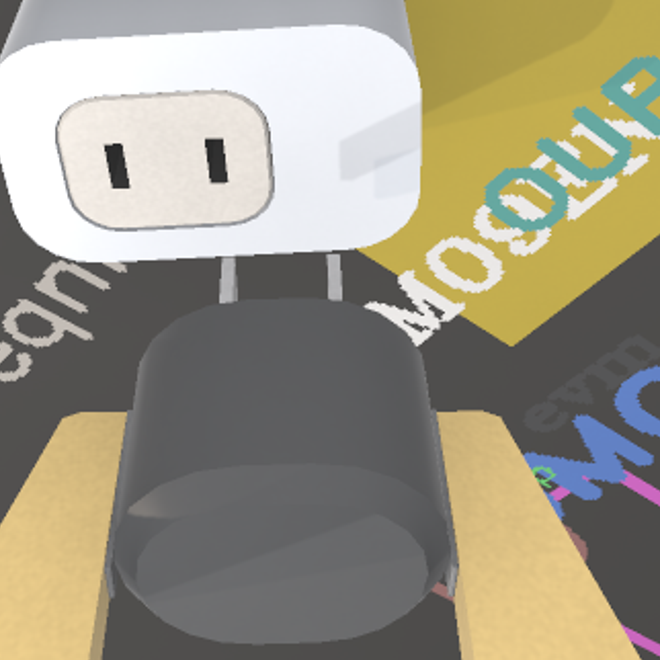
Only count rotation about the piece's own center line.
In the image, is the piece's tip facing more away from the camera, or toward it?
Away
